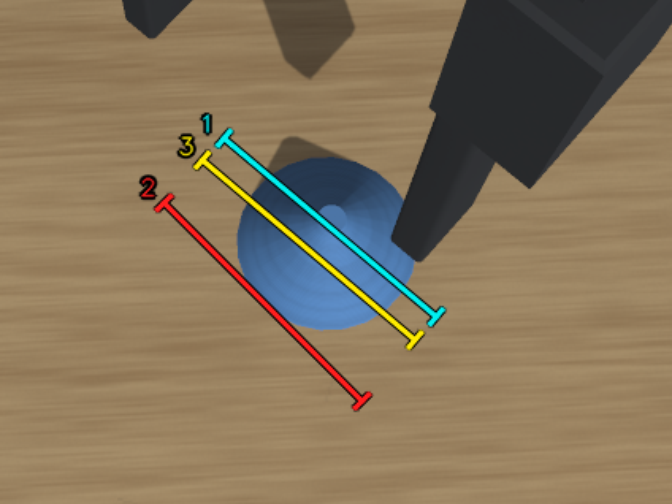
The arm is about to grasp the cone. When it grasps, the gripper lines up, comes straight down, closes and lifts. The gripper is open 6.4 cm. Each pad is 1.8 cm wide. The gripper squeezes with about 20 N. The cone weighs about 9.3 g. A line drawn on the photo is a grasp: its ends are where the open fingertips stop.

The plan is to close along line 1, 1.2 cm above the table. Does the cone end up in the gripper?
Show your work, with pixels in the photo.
Open fingertips: (224, 138) and (436, 316)
Way in: clear.
The fingers overlap it by 0.7 cm from their tips.
They meet a corner or a slope.
That's too steep for friction to hold.
Answer: No
